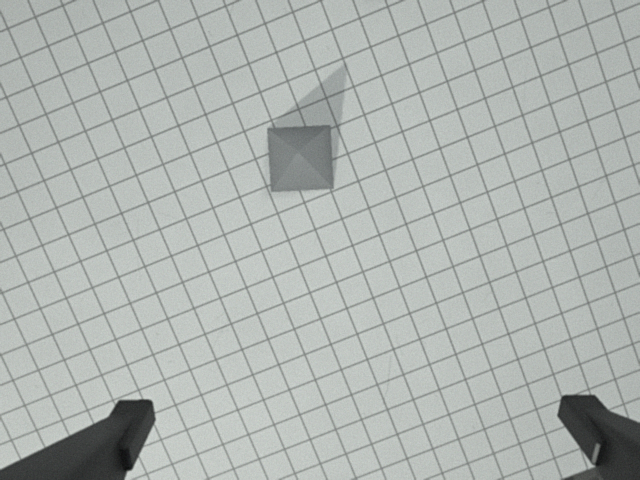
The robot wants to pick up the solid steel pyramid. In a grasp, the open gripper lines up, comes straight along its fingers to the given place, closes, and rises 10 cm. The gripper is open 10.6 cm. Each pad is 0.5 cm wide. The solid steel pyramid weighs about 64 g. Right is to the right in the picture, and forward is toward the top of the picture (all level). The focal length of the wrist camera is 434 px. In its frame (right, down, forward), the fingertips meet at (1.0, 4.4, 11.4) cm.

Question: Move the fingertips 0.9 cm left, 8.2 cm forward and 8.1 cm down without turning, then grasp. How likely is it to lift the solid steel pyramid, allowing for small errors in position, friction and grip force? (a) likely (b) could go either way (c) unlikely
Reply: b

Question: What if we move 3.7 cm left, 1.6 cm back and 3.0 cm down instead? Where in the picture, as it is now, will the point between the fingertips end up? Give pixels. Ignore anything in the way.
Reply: (237, 411)

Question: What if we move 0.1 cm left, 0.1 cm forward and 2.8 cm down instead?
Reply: (346, 364)

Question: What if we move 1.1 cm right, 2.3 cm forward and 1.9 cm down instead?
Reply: (386, 305)
